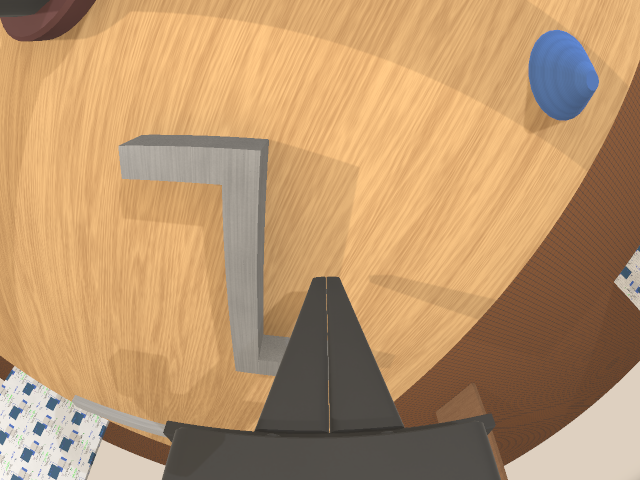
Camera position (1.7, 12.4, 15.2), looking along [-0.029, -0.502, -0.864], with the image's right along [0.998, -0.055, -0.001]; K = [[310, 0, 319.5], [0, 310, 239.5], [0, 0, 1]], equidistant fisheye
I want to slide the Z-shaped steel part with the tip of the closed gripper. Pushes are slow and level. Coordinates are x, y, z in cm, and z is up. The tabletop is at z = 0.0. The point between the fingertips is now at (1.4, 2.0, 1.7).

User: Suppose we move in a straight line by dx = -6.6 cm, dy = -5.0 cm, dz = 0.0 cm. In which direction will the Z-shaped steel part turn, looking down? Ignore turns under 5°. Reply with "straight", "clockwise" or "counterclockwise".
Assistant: clockwise

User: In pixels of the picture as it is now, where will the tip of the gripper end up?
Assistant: (231, 341)

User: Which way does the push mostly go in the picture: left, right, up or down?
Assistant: left

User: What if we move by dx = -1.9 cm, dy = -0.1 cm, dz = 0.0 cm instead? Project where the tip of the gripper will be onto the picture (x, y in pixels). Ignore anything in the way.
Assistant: (292, 281)

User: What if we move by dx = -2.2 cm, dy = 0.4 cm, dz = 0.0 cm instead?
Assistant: (285, 274)

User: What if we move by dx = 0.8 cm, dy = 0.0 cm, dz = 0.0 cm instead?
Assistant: (340, 278)
